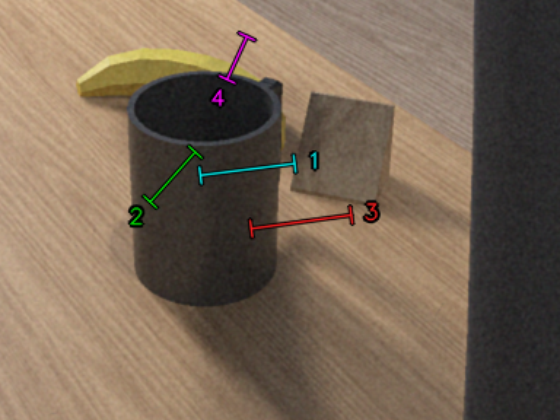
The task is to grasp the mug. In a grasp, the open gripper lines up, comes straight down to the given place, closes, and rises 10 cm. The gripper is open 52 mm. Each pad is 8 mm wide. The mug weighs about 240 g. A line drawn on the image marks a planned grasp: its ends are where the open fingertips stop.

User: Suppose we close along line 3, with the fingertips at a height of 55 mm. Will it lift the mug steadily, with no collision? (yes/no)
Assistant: no
